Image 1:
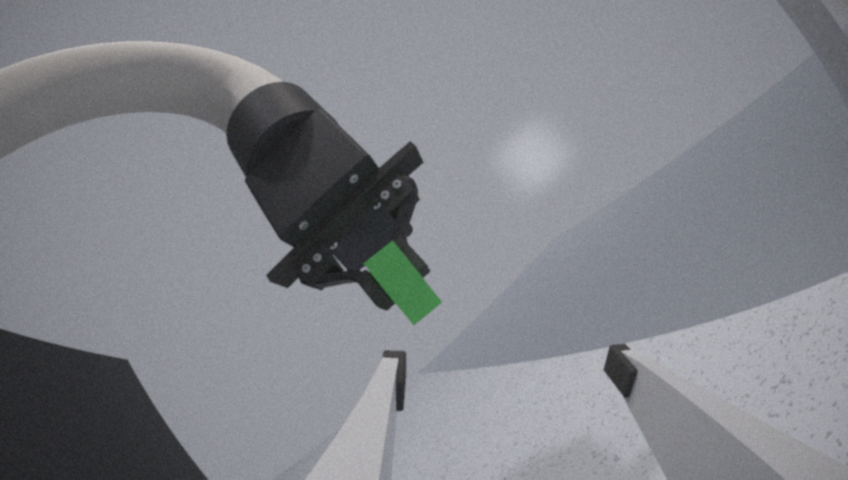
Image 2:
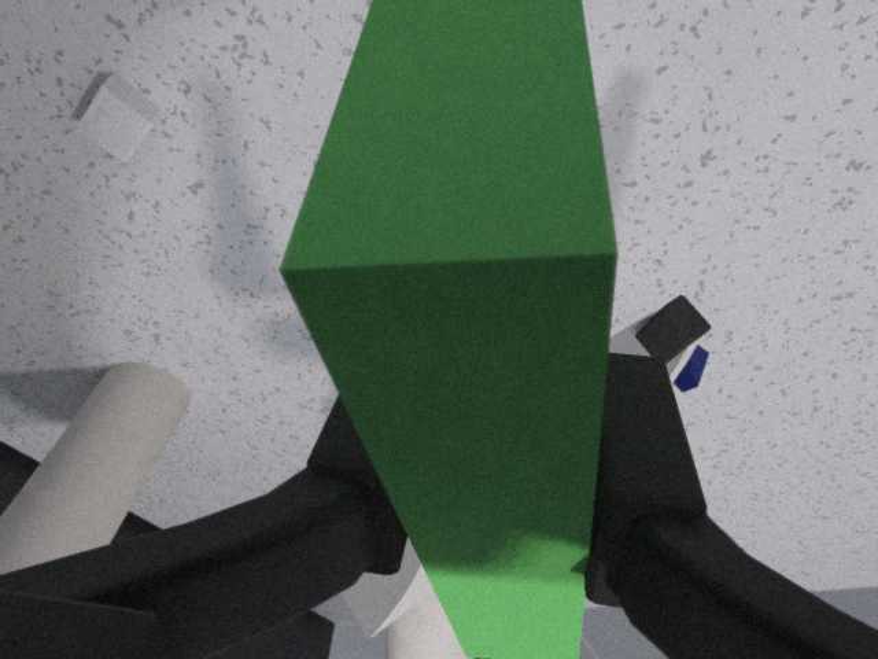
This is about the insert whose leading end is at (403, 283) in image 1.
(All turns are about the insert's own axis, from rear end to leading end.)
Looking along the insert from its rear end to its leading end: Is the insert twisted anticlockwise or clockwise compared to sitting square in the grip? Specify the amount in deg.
3° anticlockwise
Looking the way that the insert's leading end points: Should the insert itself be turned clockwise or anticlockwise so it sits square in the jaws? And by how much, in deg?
3° clockwise
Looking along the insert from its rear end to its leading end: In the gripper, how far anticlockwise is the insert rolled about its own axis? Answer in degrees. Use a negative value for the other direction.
+3
